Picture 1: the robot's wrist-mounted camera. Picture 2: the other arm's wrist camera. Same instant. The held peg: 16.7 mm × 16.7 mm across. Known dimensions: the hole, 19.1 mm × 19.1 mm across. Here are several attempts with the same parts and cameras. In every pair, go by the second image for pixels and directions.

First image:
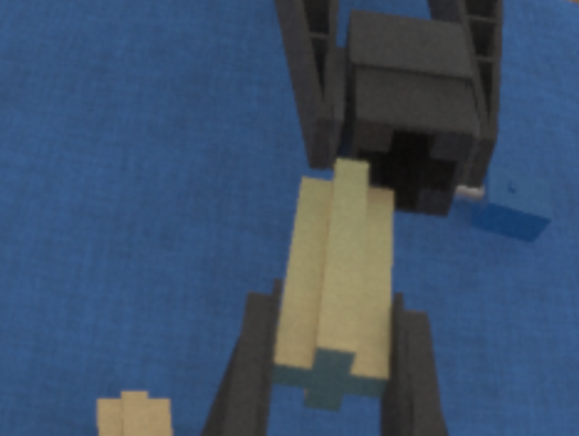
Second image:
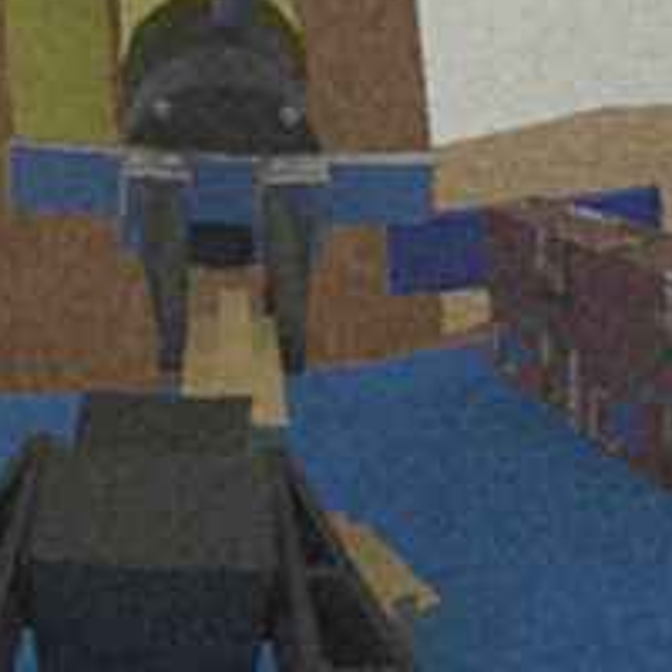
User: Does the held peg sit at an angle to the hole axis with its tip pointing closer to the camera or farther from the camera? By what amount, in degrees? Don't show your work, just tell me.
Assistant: 1 degree closer
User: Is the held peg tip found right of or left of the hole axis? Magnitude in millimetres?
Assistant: 11 mm right
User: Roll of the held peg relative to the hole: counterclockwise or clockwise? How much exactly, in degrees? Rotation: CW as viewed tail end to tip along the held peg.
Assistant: 0 degrees
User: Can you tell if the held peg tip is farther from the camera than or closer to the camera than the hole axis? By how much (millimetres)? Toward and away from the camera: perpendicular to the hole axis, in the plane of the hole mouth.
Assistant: 2 mm farther
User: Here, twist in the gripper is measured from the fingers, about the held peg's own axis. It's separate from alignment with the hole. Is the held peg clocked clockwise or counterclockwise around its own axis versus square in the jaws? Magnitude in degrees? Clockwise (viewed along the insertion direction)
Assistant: 0 degrees

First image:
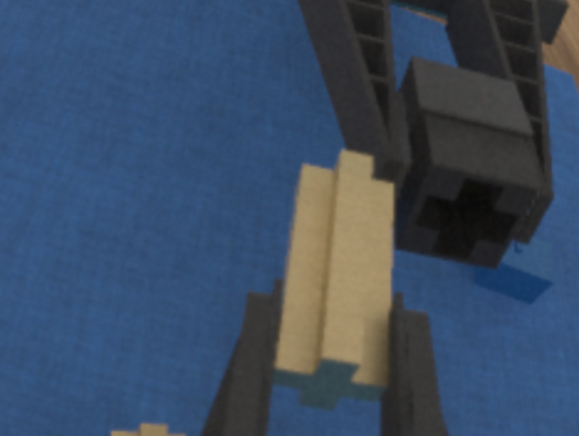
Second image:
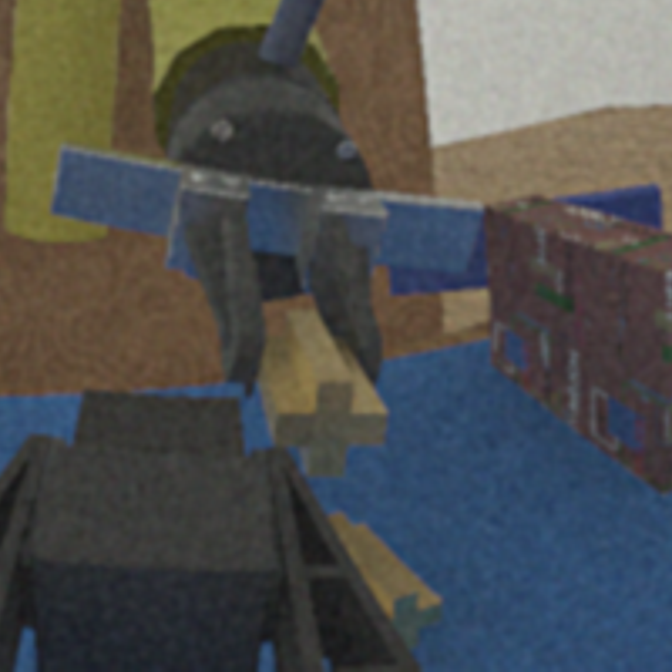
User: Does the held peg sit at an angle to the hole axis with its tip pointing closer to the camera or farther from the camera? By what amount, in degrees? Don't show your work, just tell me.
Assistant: 11 degrees closer
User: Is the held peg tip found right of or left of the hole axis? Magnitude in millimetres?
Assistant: 26 mm right
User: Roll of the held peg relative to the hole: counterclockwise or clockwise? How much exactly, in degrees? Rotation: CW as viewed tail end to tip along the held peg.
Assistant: 1 degree counterclockwise
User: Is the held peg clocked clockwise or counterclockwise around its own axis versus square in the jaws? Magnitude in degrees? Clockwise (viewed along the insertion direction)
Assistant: 6 degrees clockwise

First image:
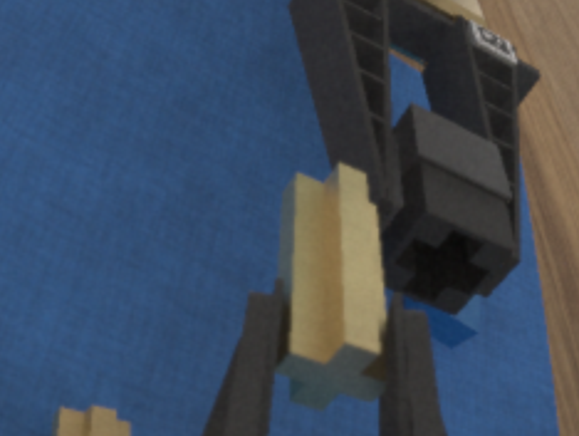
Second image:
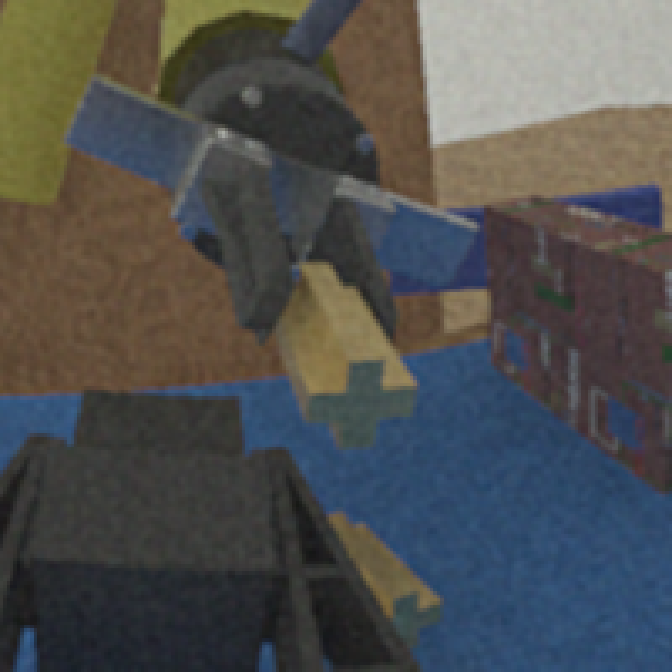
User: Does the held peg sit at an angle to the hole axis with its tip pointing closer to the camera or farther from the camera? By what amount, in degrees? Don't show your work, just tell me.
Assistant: 1 degree closer
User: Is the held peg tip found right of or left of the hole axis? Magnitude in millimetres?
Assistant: 31 mm right
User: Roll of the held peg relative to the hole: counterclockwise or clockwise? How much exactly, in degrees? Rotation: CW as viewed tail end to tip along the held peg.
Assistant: 1 degree clockwise
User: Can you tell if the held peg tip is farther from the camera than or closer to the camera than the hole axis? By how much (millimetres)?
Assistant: 1 mm closer
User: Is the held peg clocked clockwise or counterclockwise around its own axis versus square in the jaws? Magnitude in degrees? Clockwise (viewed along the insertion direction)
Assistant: 22 degrees clockwise

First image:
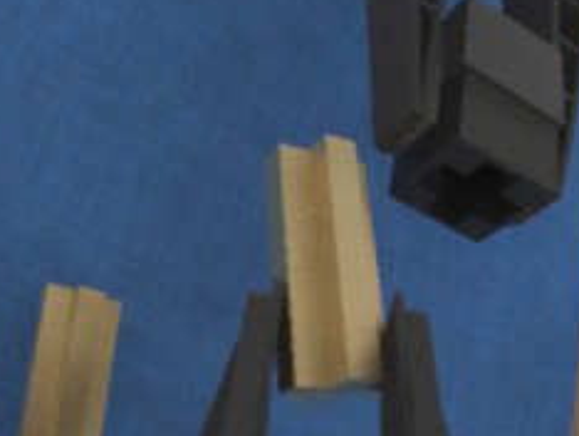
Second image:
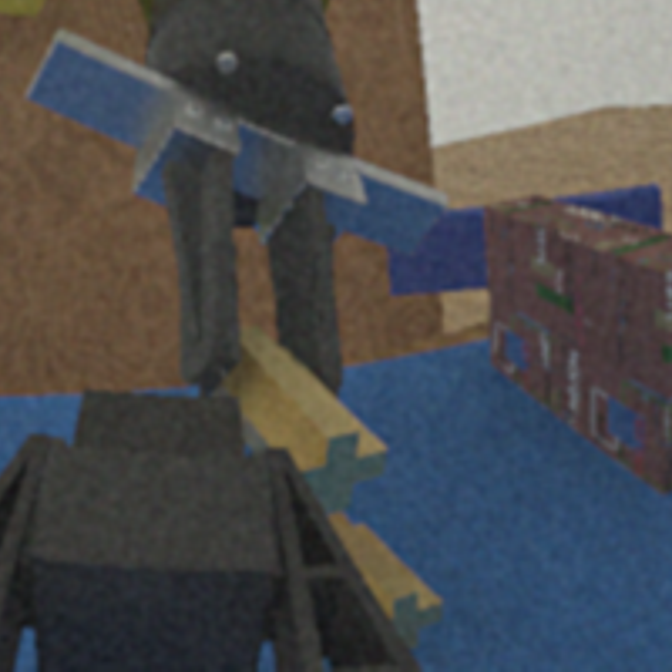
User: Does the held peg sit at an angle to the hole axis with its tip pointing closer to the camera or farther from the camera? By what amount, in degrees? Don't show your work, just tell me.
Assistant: 2 degrees farther
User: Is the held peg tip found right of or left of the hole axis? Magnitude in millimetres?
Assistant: 27 mm right
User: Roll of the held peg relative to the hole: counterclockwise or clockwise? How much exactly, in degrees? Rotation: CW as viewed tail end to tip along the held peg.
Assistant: 1 degree clockwise
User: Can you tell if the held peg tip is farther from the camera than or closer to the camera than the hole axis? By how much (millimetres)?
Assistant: 12 mm farther
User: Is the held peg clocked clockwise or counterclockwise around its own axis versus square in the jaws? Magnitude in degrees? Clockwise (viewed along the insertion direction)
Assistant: 24 degrees clockwise
